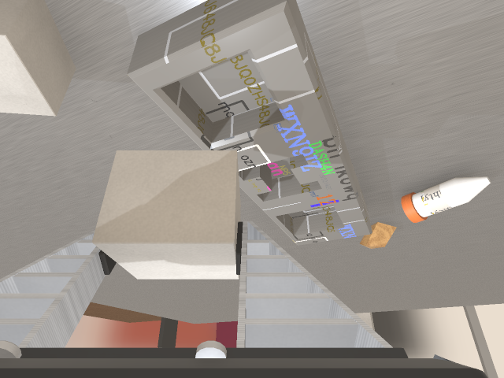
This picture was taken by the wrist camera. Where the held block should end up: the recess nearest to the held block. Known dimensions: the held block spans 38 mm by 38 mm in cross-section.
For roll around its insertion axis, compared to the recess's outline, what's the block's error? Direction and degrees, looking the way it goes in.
Clockwise 25°
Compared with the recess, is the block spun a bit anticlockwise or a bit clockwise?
clockwise
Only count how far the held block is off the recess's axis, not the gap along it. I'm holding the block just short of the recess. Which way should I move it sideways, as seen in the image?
Right.
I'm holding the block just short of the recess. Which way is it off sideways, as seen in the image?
Left.
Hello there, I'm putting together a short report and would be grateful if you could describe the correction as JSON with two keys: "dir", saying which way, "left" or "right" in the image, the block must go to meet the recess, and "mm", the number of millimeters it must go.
{"dir": "right", "mm": 13}
